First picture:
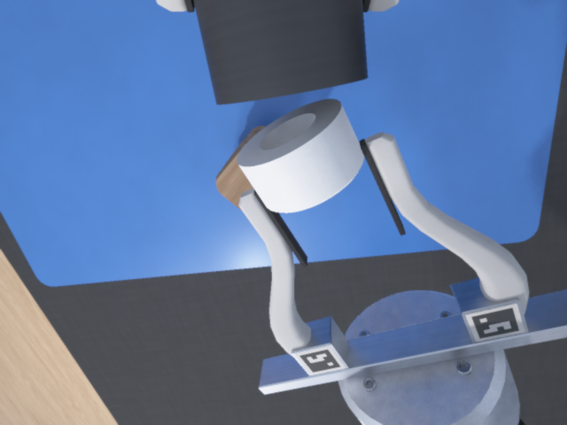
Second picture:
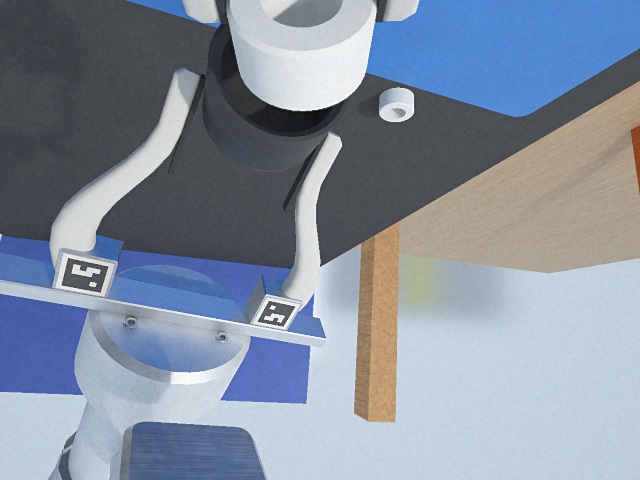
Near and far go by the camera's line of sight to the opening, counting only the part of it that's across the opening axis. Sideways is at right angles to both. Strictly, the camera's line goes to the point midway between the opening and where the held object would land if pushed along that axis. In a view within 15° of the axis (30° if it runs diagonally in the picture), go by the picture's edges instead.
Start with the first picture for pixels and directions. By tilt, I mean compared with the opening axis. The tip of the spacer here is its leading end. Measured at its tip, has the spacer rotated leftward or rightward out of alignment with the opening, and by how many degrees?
Leftward, 19°
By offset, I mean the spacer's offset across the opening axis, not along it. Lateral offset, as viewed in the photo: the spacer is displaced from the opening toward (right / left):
Left
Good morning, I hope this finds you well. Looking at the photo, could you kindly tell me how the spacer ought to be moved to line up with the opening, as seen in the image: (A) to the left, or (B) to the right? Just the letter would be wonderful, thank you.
B
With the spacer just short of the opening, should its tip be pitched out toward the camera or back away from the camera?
Back away from the camera
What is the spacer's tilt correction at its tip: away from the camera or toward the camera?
The tip needs 10° away from the camera.
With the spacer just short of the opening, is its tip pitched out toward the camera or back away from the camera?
Out toward the camera
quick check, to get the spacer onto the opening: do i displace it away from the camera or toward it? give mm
away from the camera, 1.6 mm
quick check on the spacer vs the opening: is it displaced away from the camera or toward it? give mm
toward the camera, 1.6 mm
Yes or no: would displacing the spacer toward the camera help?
No
